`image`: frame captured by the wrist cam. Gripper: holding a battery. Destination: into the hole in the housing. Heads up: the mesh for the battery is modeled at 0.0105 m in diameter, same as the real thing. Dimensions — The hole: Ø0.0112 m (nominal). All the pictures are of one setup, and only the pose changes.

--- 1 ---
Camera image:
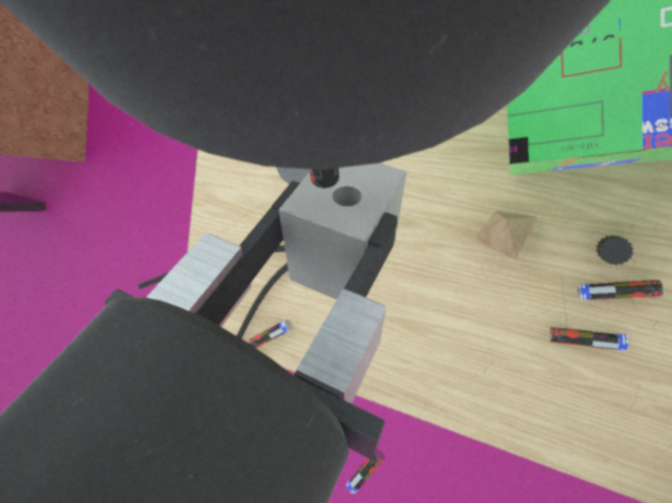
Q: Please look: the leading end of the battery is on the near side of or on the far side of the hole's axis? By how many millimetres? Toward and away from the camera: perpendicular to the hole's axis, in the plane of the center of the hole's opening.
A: near side, 1.0 mm

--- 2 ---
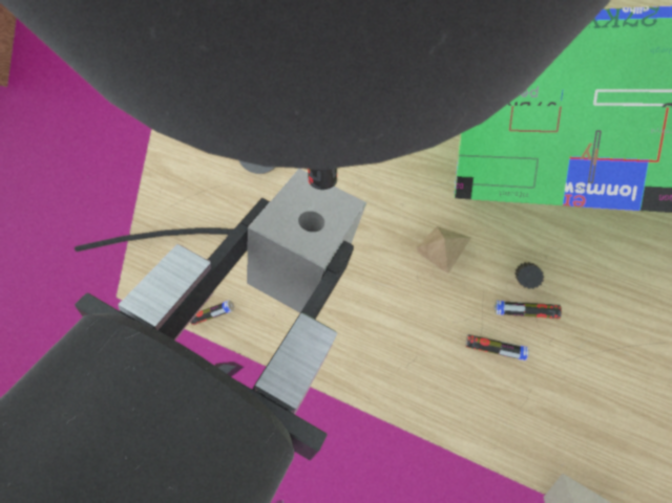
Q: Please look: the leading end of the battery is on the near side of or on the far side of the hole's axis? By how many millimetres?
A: near side, 3.3 mm

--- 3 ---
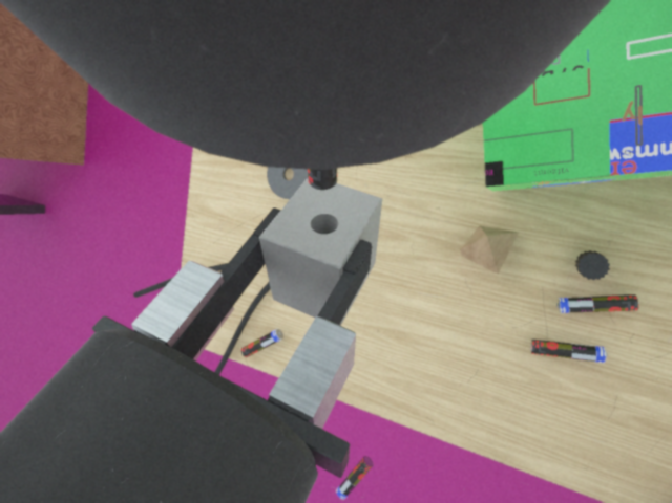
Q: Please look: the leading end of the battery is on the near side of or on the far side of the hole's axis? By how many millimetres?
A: 0.0 mm
